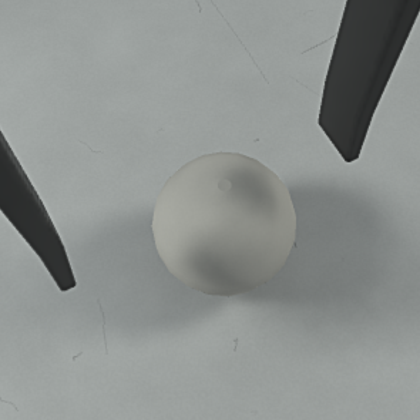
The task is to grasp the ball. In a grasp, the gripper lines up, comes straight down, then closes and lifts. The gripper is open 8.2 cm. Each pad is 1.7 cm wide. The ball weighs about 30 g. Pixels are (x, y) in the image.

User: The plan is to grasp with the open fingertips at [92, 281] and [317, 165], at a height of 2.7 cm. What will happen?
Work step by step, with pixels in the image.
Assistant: Way in: clear.
The fingers overlap it by 1.8 cm from their tips.
Width at the pads: 4.4 cm
Once gripped, the pads press on it about 10° from head-on.
Weight: about 30 g
Center of mass: [224, 224], 0.1 cm horizontally from the middle of where it's gripped
The pads can hold that.
Answer: It's held firmly, and lifts cleanly.
